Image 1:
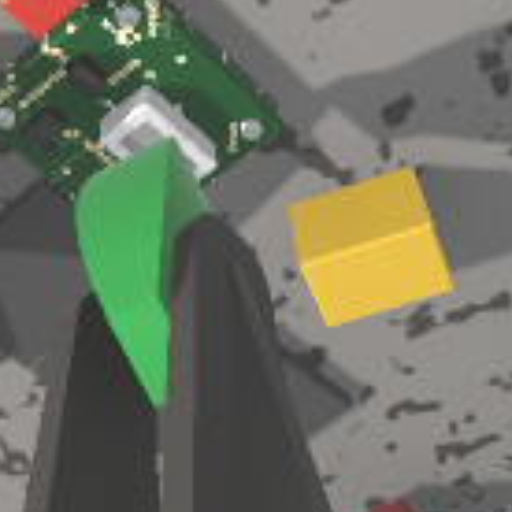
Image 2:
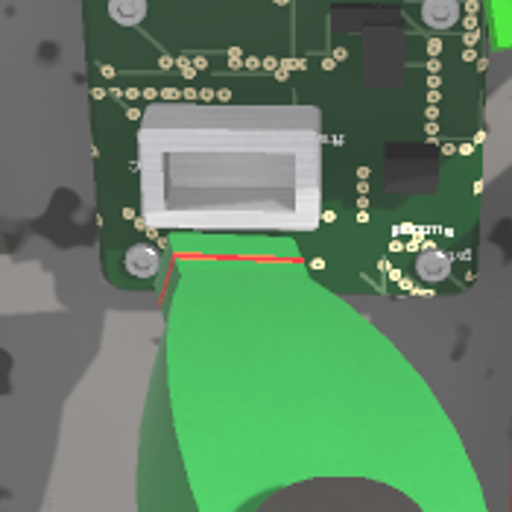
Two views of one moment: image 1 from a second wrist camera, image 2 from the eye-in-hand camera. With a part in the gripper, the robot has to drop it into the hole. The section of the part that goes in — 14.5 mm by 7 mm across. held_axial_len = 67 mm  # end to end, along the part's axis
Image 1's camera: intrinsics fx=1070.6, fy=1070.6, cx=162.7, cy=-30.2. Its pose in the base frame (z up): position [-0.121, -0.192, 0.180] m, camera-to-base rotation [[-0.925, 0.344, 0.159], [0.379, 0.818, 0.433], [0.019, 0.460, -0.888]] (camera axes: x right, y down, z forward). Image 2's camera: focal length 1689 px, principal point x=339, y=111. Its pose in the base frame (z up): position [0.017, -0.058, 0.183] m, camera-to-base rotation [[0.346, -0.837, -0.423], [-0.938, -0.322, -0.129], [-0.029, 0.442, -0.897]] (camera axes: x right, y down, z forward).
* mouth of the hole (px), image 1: x=158, y=154
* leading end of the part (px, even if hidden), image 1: x=175, y=176
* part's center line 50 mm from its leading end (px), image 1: x=162, y=292
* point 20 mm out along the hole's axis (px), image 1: x=160, y=224
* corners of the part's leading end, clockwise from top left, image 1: x=141, y=151, x=174, y=135, x=208, y=200, x=175, y=216
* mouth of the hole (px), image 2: x=229, y=181
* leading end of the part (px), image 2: x=223, y=257
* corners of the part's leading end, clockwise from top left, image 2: x=169, y=231, x=289, y=237, x=274, y=282, x=156, y=278
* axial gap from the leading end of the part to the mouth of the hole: 10.2 mm
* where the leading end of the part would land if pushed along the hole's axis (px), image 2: x=231, y=212
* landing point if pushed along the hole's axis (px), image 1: x=173, y=142
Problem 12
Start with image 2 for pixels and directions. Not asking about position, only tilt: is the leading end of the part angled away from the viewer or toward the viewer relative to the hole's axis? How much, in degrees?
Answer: toward, 7.9°
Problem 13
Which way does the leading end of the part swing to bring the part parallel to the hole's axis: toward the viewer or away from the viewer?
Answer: away
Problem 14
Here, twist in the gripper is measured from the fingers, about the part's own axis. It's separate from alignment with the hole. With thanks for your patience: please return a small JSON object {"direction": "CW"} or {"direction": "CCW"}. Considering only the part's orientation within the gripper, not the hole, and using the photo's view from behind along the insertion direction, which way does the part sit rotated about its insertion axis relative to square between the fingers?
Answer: {"direction": "CW"}
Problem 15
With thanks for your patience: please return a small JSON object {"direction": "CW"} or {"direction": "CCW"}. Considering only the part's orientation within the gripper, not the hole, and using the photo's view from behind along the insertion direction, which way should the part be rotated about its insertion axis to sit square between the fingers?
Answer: {"direction": "CCW"}
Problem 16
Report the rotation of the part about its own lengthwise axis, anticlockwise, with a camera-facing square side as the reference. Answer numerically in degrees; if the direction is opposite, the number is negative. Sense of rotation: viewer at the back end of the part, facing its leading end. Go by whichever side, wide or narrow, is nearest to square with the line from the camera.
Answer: -27.8
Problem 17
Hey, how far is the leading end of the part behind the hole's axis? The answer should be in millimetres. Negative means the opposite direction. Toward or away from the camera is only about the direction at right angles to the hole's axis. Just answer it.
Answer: 3.9
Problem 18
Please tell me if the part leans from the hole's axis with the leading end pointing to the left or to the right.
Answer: left
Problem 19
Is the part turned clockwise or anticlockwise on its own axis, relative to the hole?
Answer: clockwise
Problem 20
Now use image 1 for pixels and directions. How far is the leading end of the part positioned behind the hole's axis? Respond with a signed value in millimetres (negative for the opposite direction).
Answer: -2.7
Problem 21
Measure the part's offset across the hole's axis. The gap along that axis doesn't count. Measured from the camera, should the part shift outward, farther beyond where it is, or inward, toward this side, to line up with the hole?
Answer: Outward
